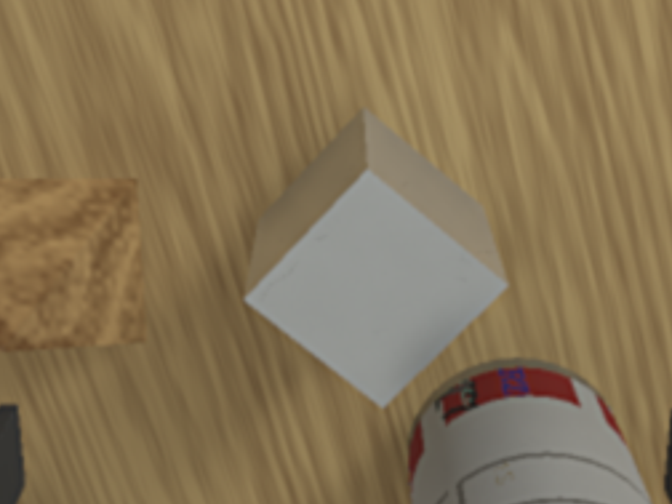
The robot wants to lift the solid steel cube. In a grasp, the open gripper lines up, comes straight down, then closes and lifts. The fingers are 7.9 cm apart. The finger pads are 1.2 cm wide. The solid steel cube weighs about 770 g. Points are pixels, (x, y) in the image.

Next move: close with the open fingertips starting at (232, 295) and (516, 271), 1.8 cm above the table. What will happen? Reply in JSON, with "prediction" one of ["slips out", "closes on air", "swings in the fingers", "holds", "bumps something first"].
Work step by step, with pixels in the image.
Way in: clear.
The fingers overlap it by 2.8 cm from their tips.
They meet a corner or a slope.
That's too steep for friction to hold.
Answer: {"prediction": "slips out"}
